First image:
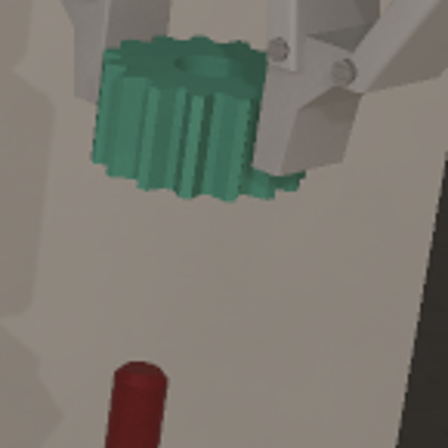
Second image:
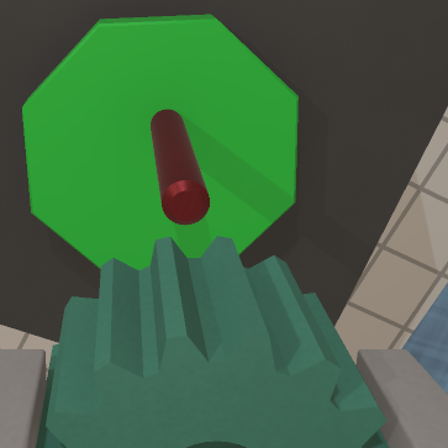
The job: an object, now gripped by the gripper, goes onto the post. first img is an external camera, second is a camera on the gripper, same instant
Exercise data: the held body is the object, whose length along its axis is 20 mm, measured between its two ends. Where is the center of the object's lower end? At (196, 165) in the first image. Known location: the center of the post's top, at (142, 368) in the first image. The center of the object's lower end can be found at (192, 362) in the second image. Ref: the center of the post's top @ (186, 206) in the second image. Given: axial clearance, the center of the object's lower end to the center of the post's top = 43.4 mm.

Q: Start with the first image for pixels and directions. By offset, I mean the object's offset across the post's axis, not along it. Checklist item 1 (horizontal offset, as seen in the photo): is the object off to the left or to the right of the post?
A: Right
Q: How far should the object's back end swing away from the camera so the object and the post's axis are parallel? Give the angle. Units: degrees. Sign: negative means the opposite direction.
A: 0
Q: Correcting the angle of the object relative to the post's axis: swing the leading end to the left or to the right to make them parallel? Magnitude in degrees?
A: 0°
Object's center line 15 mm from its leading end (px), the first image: (207, 91)
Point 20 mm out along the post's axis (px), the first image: (154, 275)
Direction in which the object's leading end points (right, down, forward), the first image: [-0.05, 0.92, 0.39]
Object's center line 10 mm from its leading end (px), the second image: (201, 418)
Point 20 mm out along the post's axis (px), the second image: (198, 254)
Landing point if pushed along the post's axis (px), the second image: (169, 220)
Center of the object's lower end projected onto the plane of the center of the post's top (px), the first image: (168, 371)
